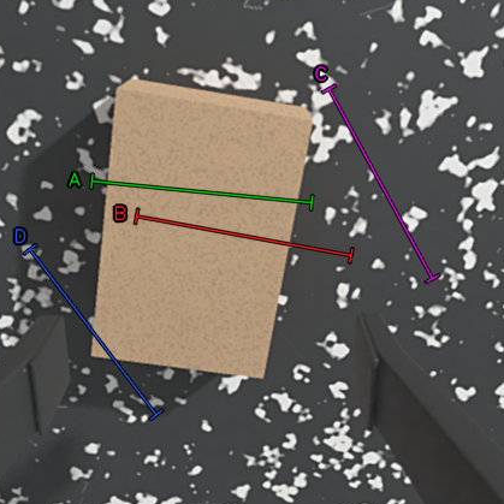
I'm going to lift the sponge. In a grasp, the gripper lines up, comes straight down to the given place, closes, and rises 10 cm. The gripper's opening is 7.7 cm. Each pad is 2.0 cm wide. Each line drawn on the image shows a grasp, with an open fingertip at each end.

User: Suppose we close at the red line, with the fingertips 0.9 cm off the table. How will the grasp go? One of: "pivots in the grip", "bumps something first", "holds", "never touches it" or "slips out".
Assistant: bumps something first
